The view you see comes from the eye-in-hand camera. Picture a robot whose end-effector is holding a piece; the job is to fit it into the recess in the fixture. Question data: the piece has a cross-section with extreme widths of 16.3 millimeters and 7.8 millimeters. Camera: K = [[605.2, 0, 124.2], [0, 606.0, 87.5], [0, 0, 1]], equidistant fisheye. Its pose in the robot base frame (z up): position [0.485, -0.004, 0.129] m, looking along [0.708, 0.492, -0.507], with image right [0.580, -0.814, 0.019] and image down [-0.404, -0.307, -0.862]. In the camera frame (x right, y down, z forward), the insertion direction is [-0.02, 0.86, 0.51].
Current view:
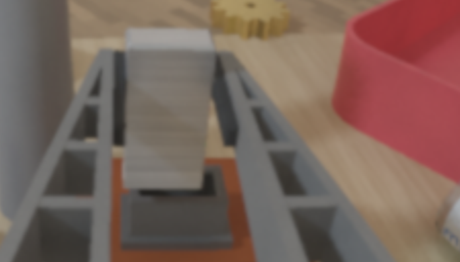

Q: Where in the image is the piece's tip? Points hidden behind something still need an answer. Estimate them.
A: (161, 179)
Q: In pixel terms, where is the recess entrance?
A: (177, 182)
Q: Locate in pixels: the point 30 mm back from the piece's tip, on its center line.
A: (169, 53)
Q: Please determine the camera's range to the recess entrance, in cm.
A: 13.7 cm
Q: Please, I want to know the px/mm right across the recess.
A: 4.4
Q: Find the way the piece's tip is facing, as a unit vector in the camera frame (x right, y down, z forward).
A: [-0.02, 0.86, 0.51]
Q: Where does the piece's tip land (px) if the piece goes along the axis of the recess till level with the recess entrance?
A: (160, 197)
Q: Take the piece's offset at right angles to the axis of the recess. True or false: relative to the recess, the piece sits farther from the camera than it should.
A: False
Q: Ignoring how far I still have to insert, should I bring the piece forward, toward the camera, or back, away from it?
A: I should bring it back.
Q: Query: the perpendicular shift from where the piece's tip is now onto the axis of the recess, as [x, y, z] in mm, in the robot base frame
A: [6.6, -0.5, 0.0]
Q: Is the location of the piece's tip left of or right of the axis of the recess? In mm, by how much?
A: left, 4 mm
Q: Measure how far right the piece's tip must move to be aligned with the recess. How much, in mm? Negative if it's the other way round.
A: 4
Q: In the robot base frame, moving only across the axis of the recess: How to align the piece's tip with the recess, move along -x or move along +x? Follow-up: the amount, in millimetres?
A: +x, 7 mm
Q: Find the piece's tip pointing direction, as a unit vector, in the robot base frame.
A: [0.00, 0.00, -1.00]
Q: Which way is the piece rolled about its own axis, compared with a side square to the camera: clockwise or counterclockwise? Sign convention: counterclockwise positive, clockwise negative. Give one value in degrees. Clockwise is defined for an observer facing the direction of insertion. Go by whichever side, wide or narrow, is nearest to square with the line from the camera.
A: 6
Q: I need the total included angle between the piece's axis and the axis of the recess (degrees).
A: 0°
